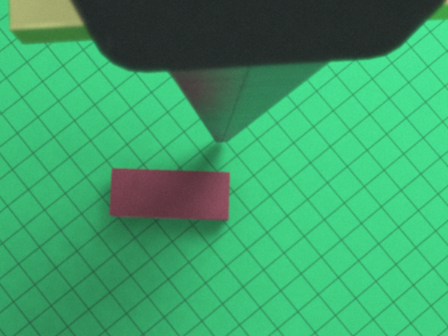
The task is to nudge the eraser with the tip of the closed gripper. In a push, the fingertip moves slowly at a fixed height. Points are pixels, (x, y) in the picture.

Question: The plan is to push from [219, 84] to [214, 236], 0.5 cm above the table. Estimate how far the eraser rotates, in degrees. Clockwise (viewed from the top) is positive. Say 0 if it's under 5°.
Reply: 48
